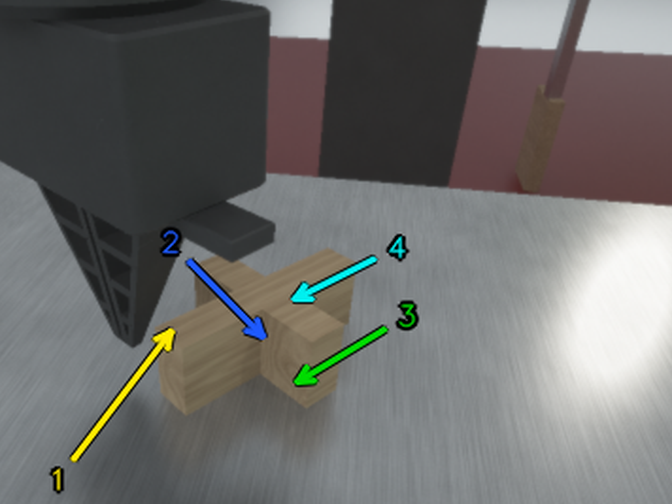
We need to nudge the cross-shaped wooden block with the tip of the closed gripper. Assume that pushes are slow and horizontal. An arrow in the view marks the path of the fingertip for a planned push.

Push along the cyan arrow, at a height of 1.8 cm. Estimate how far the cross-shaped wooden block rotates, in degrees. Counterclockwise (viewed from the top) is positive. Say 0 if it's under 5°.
0
